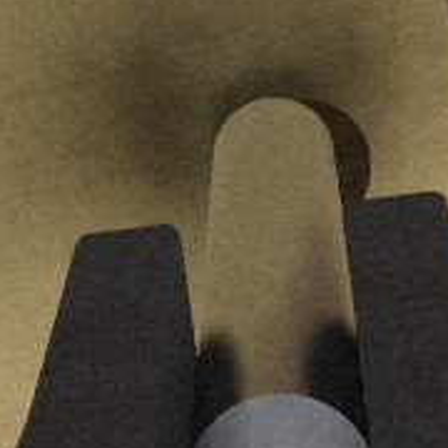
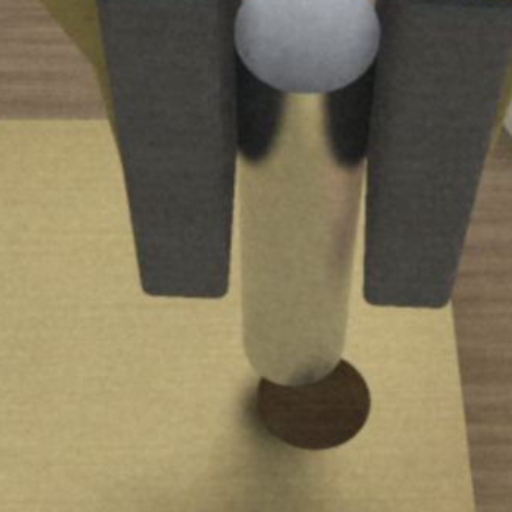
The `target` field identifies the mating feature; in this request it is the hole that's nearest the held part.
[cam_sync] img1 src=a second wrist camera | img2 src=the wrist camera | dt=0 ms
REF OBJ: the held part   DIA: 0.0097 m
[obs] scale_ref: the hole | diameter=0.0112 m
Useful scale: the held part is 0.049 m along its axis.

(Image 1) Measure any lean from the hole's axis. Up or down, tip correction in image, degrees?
Down 7°
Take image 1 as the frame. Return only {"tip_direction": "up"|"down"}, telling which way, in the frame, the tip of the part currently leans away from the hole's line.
{"tip_direction": "up"}
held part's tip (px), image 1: (274, 156)
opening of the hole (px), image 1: (304, 166)
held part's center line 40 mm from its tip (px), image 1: (279, 400)
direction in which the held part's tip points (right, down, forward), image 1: [-0.01, -0.12, 0.99]
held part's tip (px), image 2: (293, 339)
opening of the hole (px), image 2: (313, 399)
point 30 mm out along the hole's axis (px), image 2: (340, 217)
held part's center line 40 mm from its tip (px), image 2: (303, 105)
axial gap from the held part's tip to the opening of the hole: 6.7 mm
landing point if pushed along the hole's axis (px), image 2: (289, 374)
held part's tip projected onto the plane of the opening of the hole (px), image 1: (271, 139)
